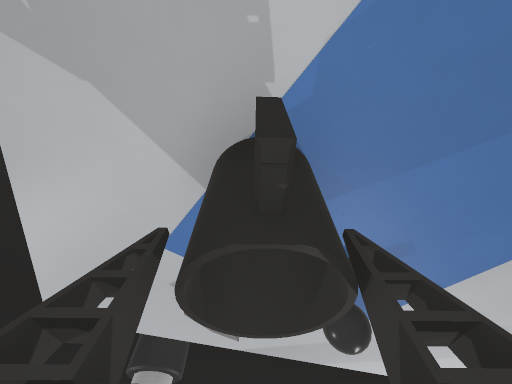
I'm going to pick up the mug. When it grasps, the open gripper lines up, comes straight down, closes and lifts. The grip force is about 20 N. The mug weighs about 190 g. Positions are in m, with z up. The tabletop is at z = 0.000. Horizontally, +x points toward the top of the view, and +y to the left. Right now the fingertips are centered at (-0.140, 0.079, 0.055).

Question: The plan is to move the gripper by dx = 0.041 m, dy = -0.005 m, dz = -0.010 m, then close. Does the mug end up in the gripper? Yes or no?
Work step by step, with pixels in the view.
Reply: Open fingertips: (164, 145) and (369, 146)
Their height above the table: 0.045 m
Way in: clear.
The fingers overlap it by 0.028 m from their tips.
Width at the pads: 0.011 m
Once gripped, the pads press on it head-on.
Weight: about 190 g
Center of mass: (263, 211), 0.043 m horizontally from the middle of where it's gripped
The pads can hold that.
Answer: Yes

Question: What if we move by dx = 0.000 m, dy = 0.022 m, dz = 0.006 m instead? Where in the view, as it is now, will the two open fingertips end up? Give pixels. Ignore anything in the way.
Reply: (117, 239) and (300, 241)

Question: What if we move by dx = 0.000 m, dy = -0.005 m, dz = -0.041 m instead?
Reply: (197, 184) and (331, 185)
